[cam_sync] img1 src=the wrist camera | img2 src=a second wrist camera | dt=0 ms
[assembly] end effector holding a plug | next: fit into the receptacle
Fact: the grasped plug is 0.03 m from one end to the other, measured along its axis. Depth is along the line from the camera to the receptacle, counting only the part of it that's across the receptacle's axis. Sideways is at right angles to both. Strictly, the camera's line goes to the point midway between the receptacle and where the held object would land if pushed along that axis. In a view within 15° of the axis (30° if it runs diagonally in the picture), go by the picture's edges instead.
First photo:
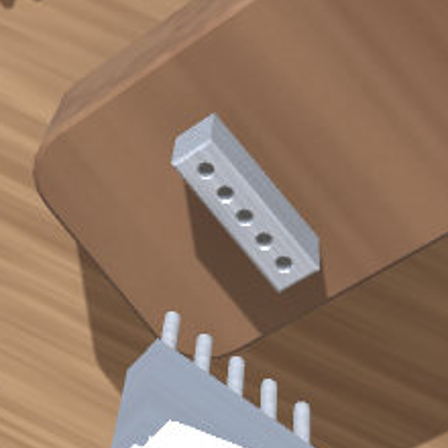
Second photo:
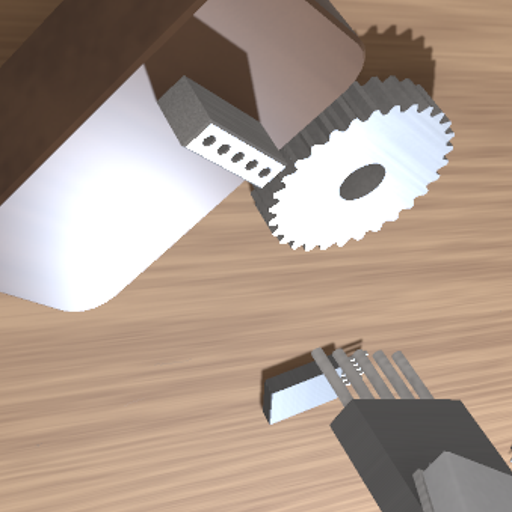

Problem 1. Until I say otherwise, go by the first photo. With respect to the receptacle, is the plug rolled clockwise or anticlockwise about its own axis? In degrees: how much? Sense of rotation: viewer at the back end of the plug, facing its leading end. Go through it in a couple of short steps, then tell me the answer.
Across its leading end, its midline runs from [166, 313] to [308, 412]
Matched to the receptacle, that would run from [183, 300] to [290, 424]
So it's rolled about 16° anticlockwise
Answer: 16° anticlockwise
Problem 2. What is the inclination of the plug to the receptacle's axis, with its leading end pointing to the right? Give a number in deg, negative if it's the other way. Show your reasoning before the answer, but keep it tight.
Leading end at [237, 362]
10 mm back along its center line: [231, 426]
If it were straight, that would be at [233, 419]
The difference has a component of 1.4 px to the left
At about 12.48 px/mm, that's 1.4 / 12.48 = 0.1 mm
Its back end leans asin(0.1 / 10) = 1° that way, so its leading end points to the right
Answer: 1
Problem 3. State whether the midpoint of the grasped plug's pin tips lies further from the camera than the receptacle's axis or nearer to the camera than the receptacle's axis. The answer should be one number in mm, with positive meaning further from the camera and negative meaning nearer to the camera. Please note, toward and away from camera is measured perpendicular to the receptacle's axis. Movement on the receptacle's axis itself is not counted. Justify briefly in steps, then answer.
The first photo: leading end at [237, 362], receptacle at [244, 217]
The second photo: leading end at [357, 352], receptacle at [238, 157]
Let g be the gap along the axis, d the offset away from the first photo's camera, and s the offset to the right in the first photo
s ≈ 0.1 mm
In the first photo it looks 13.4 mm out along the axis: 0.39 g + 0.92 d = 13.4
In the second photo it looks 27.5 mm out along the axis: 0.81 g - 0.55 d - 0.22 s = 27.5
Solving: g = 34.1 mm, d = 0.1 mm
Answer: 0.1
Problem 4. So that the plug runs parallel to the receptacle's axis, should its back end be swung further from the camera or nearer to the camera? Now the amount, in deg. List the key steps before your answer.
If it were straight, the plug would be seen about 29° from end-on
It's seen about 33° from end-on
Its back end leans 33 - 29 = 4° further from the camera, so its leading end points nearer to the camera
Answer: 4° nearer
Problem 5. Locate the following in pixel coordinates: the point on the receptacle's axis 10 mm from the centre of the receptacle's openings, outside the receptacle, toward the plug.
[242, 253]
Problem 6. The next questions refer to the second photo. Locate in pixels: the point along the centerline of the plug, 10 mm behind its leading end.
[403, 421]
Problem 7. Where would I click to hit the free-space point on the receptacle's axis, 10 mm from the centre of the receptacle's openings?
[269, 208]
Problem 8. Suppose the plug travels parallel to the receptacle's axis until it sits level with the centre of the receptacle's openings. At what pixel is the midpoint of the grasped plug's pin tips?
[237, 157]
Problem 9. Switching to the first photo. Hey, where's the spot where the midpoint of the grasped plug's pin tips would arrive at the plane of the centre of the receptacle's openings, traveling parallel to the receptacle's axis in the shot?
[245, 218]
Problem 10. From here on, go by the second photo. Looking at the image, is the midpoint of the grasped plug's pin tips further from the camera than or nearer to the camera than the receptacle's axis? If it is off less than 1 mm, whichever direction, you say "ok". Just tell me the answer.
ok
